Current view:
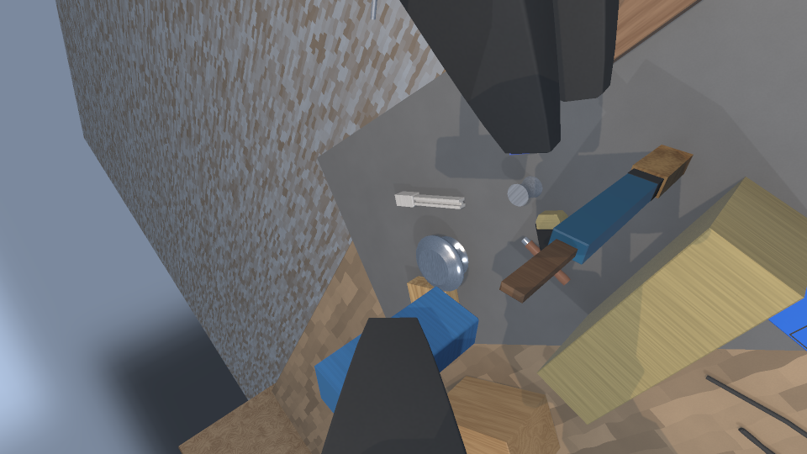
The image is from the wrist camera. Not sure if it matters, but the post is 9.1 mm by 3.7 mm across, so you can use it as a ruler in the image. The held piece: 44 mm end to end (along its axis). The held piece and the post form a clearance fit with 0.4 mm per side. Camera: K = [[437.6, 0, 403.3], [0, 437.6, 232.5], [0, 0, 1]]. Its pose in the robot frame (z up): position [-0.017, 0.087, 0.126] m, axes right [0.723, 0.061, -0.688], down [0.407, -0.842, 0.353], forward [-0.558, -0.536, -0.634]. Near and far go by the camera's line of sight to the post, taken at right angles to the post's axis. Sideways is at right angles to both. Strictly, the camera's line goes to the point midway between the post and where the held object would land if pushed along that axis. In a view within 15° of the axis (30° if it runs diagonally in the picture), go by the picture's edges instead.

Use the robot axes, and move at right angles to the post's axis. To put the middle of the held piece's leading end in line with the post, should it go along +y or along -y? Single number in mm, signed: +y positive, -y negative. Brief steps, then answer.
Move toward the bottom of the picture ≈ 5.6 mm, along [0.88, -0.48, 0.00]
Move to the far side ≈ -0.1 mm, along [-0.48, -0.88, 0.00]
y: 5.6 × -0.48 + -0.1 × -0.88 = -2.6 mm
Answer: -2.6
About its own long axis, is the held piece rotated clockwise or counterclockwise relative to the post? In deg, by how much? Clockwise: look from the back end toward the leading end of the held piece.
Clockwise, 2 degrees
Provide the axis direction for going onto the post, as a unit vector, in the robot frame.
[0.00, 0.00, -1.00]
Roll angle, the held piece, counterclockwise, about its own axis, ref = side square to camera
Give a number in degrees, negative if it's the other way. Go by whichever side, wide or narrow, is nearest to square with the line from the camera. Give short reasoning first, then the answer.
Across its leading end, its midline runs from (434, 298) to (477, 331)
Square to the camera, that would run from (437, 291) to (473, 338)
So it's rolled about 27° counterclockwise
Answer: 27
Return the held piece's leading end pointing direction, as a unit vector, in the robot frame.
[0.07, 0.13, -0.99]
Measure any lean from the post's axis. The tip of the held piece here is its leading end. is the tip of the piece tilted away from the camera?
no
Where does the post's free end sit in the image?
(510, 293)
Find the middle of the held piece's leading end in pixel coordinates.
(455, 314)
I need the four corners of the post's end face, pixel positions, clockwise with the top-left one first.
(501, 286), (520, 297), (519, 301), (500, 290)
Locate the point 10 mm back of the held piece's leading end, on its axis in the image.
(431, 332)
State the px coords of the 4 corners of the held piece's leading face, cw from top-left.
(435, 284), (479, 318), (474, 344), (433, 310)
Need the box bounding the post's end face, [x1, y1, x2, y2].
[500, 286, 520, 301]
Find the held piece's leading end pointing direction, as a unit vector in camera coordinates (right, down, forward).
[0.74, -0.42, 0.52]
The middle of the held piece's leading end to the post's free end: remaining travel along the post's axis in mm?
24.1 mm
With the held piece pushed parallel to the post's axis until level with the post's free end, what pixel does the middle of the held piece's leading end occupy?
(499, 280)
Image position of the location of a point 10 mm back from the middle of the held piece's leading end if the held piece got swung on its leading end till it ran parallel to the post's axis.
(433, 330)
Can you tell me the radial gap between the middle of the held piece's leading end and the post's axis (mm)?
5.6 mm
